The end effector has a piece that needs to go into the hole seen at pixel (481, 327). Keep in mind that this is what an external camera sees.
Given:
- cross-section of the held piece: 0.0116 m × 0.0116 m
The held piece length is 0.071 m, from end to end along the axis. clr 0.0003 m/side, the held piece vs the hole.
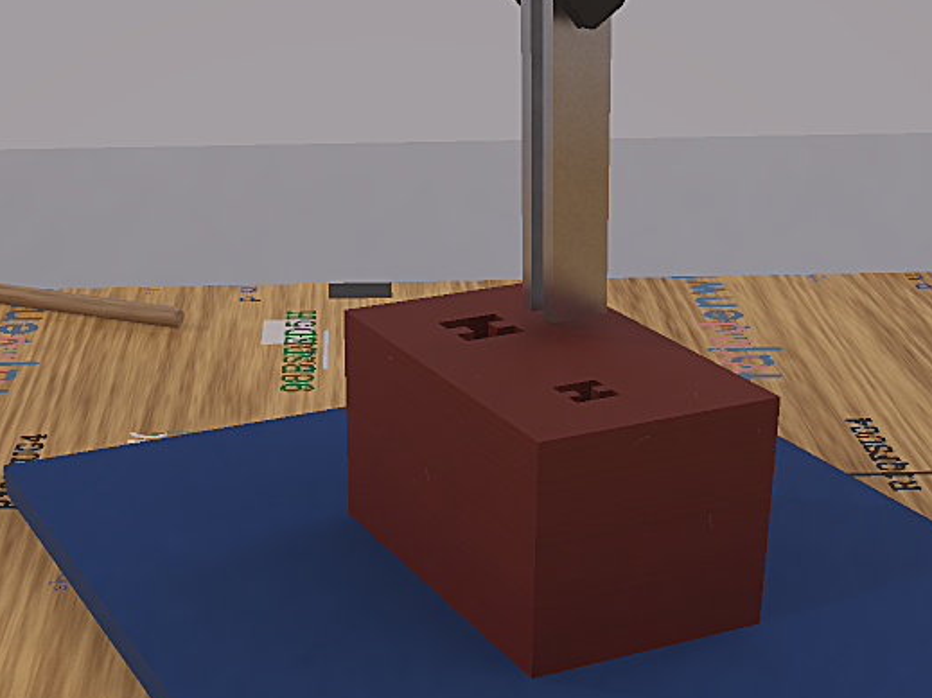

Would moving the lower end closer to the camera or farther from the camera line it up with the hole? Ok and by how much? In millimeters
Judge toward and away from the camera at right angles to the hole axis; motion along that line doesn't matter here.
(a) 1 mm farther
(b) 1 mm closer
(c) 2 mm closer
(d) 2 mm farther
c
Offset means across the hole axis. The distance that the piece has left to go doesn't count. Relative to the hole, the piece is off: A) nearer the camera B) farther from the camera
B
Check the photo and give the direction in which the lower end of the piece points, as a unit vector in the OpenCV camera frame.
[0.04, 0.88, 0.46]
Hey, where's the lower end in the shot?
[564, 309]
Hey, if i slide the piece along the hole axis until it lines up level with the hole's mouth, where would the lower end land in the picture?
[563, 324]
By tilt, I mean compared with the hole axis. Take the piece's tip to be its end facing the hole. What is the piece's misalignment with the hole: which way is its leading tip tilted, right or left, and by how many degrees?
Right, 2 degrees
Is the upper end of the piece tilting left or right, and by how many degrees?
Left, 2 degrees
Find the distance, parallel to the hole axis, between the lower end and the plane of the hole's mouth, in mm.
3 mm
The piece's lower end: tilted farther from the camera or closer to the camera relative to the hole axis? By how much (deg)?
Farther, 1°
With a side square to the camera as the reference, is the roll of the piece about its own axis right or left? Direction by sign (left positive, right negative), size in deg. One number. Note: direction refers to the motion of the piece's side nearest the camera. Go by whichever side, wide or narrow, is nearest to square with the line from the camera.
-30
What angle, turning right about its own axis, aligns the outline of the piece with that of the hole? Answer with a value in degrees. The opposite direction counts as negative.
0
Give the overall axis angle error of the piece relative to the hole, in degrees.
2°
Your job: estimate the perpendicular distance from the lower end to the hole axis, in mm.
16 mm
